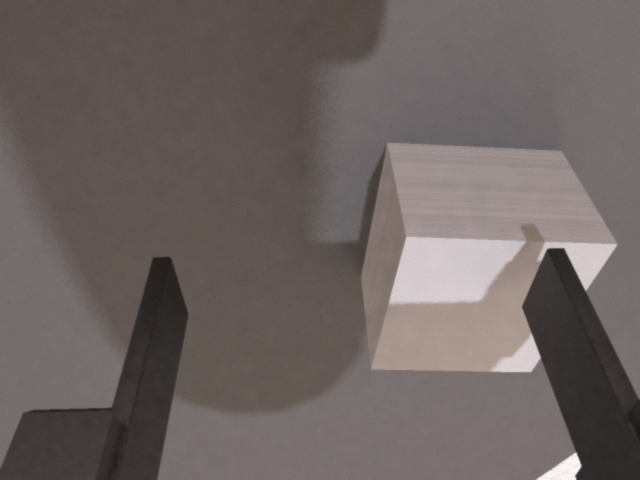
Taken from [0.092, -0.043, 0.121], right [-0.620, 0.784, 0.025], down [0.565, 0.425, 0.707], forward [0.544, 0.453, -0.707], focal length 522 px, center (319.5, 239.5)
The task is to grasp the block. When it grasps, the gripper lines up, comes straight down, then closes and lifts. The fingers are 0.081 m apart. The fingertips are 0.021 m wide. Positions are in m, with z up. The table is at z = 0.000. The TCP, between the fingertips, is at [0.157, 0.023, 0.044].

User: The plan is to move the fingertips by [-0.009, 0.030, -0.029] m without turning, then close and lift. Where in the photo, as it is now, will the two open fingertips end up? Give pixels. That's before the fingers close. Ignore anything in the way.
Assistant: [309, 232] and [591, 226]

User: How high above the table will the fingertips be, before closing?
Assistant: 0.015 m

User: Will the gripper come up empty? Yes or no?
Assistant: No

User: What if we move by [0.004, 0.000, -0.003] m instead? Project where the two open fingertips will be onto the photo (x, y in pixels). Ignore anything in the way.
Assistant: [174, 284] and [515, 276]

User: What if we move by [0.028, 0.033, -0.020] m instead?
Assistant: [243, 324] and [500, 318]

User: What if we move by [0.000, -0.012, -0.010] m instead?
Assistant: [141, 233] and [488, 226]

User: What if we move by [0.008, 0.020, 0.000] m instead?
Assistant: [236, 332] and [553, 325]
